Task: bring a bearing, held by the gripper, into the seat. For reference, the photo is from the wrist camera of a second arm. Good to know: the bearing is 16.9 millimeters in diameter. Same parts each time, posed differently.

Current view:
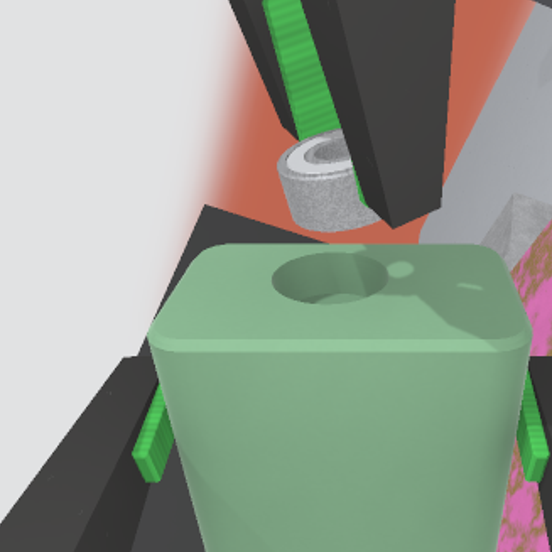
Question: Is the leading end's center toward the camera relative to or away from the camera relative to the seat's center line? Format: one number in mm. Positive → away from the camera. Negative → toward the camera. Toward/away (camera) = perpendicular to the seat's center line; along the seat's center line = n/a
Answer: 1
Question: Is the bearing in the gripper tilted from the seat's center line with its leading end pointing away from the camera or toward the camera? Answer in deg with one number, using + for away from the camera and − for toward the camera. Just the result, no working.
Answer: 6
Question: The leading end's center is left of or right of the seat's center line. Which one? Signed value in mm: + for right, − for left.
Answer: 3
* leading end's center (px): [349, 201]
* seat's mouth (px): [330, 276]

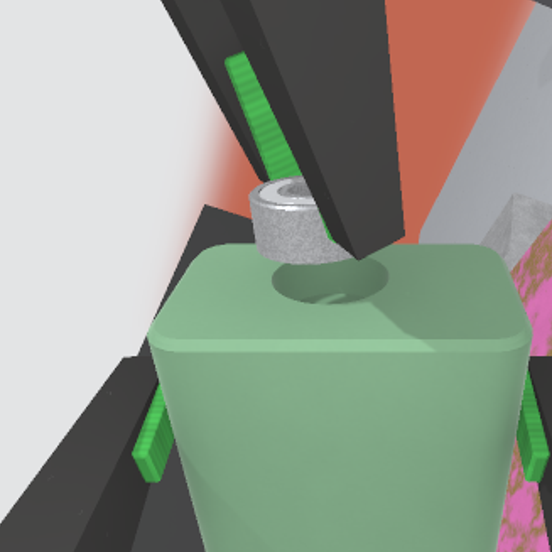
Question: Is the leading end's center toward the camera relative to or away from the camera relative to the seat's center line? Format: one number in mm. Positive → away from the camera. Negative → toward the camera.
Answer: -1
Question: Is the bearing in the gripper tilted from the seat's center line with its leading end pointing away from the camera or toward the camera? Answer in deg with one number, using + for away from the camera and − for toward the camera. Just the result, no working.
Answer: -3
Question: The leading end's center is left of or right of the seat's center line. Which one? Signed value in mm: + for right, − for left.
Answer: -2
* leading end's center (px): [316, 241]
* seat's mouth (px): [330, 276]

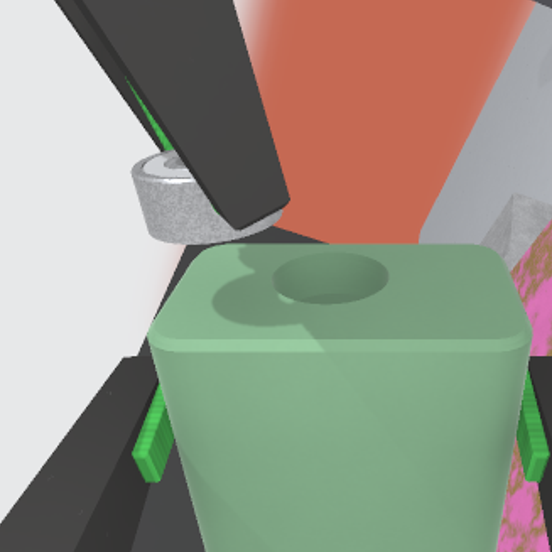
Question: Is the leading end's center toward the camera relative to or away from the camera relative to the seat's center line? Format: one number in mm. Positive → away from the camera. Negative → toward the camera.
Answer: -4
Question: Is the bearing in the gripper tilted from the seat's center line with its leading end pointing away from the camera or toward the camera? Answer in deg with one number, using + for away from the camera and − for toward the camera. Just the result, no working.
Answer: -1
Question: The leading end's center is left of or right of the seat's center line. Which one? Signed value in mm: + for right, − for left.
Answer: -15
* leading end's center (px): [216, 218]
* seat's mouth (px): [330, 276]
